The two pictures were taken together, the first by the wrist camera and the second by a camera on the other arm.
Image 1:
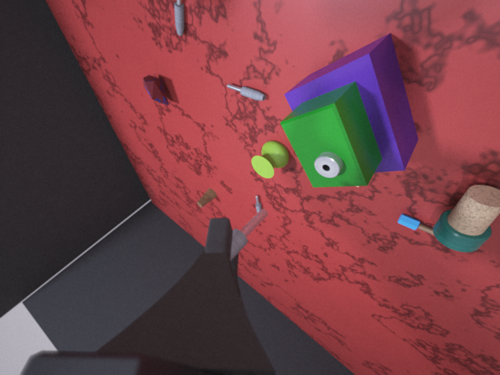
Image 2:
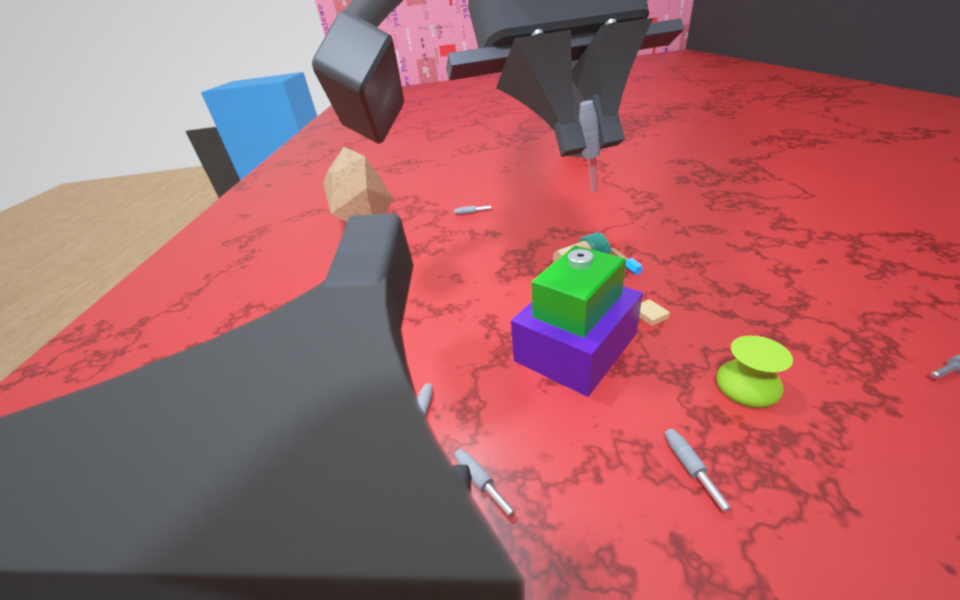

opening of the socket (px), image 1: (326, 167)
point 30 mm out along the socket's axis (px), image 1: (298, 205)
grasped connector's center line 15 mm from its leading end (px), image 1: (244, 232)
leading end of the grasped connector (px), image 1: (265, 211)
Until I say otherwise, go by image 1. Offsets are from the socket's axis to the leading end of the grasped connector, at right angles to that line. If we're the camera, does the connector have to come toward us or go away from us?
toward us
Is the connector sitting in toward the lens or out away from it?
out
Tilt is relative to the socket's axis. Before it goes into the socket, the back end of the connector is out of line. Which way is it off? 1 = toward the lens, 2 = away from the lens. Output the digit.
1
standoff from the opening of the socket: 41.7 mm
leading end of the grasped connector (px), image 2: (594, 190)
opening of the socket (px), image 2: (580, 255)
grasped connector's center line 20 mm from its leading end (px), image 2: (590, 150)
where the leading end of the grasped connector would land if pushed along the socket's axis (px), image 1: (308, 160)
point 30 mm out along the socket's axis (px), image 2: (582, 205)
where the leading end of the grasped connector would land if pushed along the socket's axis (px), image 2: (589, 263)
